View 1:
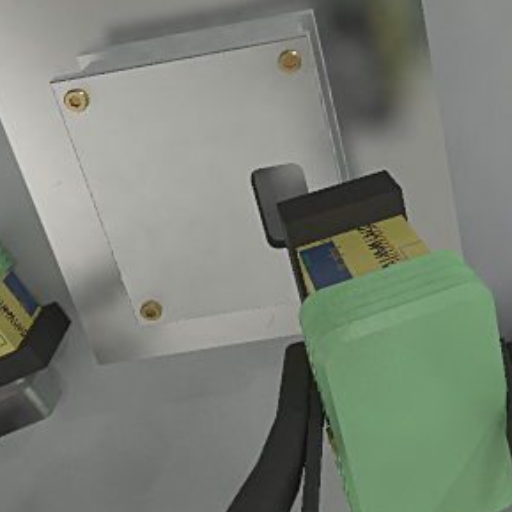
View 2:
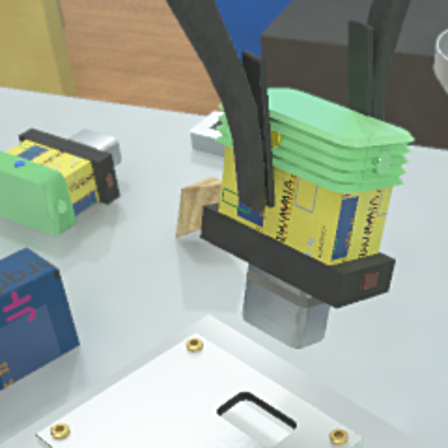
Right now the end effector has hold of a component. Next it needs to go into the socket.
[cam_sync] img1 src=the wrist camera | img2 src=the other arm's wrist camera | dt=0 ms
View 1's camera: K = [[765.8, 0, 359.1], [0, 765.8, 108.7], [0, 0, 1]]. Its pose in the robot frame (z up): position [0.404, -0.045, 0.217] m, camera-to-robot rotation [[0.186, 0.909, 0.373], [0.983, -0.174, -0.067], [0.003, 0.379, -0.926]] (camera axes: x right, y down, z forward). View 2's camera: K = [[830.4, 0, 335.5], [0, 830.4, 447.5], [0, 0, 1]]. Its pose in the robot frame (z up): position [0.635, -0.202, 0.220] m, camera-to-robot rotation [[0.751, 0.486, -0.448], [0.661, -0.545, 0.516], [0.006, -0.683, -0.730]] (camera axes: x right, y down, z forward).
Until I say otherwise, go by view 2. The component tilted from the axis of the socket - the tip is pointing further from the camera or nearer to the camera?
nearer
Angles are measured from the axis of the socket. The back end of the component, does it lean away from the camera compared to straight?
Yes
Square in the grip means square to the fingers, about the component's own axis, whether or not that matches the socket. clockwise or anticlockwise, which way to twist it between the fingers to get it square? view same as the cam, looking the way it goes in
clockwise
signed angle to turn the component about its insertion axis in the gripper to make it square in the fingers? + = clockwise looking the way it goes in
+11.2°
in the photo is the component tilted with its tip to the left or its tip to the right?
left
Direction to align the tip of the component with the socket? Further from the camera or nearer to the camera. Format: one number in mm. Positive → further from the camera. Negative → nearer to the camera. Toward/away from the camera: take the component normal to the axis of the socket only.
-10
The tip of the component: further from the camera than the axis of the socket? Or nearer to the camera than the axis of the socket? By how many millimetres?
10 mm further
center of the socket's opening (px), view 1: [284, 207]
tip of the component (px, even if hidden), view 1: [332, 252]
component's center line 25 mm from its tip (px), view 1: [363, 309]
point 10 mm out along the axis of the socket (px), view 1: [281, 226]
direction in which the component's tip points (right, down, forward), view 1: [-0.28, -0.29, 0.91]
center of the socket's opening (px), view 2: [256, 417]
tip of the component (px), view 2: [282, 329]
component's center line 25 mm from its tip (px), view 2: [295, 247]
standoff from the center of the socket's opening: 26 mm
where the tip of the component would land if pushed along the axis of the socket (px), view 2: [285, 394]
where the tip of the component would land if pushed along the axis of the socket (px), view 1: [335, 196]
